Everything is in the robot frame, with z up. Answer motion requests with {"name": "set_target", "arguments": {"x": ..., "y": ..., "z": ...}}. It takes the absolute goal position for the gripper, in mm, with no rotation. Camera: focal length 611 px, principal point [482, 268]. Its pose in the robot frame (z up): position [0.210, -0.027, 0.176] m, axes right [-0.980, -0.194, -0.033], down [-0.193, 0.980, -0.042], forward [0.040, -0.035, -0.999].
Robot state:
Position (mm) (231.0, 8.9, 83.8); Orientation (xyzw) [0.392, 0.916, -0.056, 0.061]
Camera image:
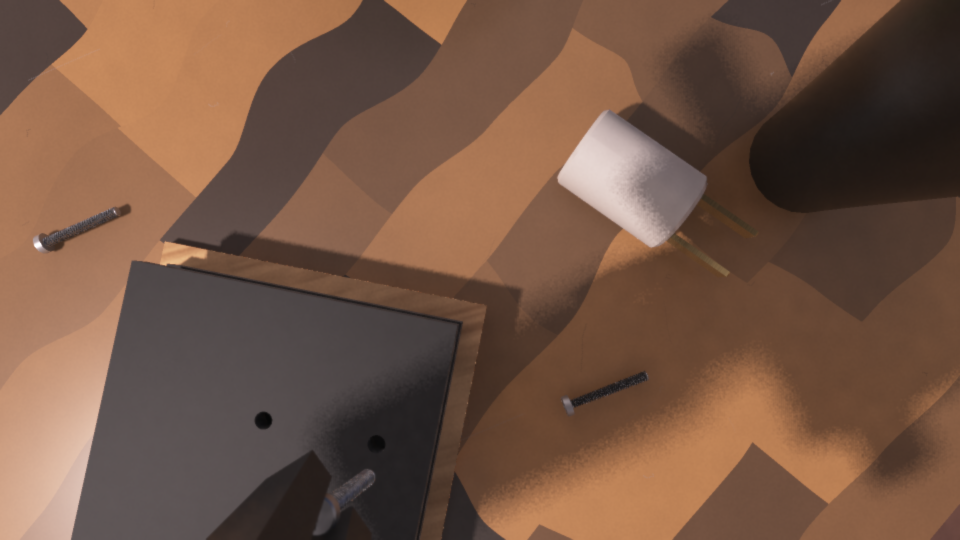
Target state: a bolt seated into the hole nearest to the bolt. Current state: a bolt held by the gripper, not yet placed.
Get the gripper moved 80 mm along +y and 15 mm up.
{"name": "set_target", "arguments": {"x": 231.0, "y": 88.9, "z": 98.8}}
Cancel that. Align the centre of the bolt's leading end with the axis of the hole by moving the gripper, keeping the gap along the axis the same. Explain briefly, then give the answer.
Now at (231.0, 8.9, 83.8)
Move by (5.2, 4.0, 0.0)
x: 231.0 + 5.2 = 236.2
y: 8.9 + 4.0 = 12.9
z: 83.8 + 0.0 = 83.8
Answer: {"name": "set_target", "arguments": {"x": 236.2, "y": 12.9, "z": 83.8}}
